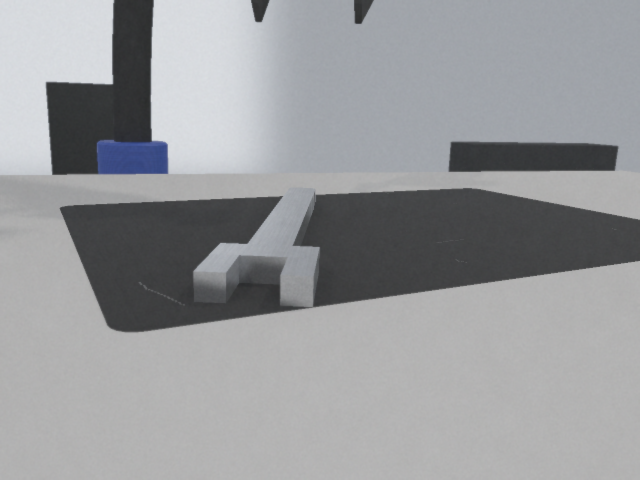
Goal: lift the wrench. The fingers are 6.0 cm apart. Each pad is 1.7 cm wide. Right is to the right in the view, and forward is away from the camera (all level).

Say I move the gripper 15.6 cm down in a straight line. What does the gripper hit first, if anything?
The table
